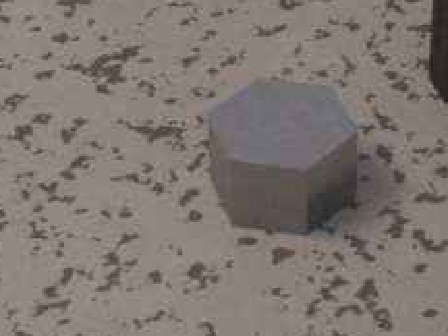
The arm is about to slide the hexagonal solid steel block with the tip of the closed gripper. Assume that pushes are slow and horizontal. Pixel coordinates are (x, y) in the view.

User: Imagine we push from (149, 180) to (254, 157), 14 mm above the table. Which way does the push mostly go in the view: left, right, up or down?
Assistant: right

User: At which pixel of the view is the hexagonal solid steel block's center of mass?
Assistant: (282, 155)

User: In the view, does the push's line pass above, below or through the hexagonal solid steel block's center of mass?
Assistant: Through it

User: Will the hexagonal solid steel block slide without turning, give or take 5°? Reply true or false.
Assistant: true
